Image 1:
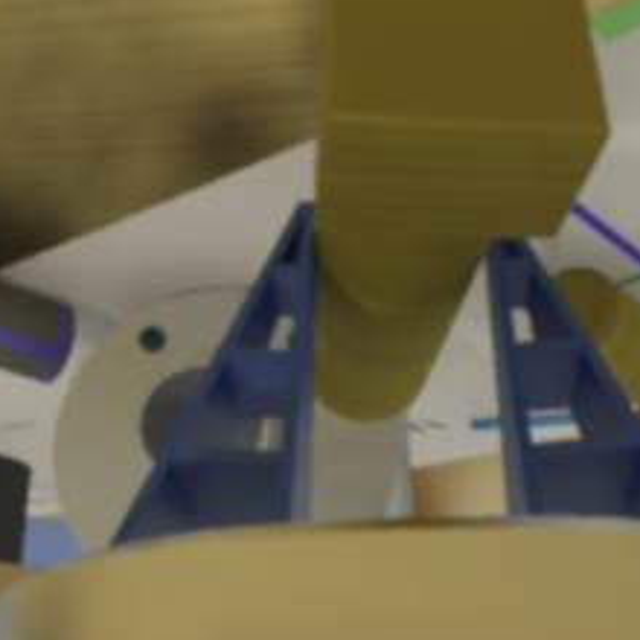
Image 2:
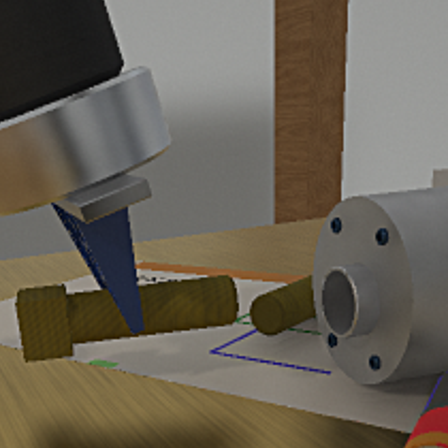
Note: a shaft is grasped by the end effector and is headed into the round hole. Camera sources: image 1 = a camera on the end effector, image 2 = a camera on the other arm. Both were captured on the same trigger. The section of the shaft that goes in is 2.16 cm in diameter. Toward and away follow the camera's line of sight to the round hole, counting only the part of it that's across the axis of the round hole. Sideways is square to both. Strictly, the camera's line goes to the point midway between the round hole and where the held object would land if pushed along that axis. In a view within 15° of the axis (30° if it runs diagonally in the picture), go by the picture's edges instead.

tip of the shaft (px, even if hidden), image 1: (364, 366)
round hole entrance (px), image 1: (200, 424)
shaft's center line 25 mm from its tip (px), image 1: (381, 308)
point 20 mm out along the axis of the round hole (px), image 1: (179, 394)
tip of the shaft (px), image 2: (233, 299)
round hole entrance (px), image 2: (337, 302)
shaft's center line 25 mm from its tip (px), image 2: (176, 306)
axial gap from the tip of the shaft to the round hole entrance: 30.1 mm
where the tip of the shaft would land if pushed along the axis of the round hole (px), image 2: (298, 290)
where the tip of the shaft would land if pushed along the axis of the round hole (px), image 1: (371, 414)
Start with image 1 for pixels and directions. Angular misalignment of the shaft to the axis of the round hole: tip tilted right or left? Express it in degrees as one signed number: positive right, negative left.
-8.3
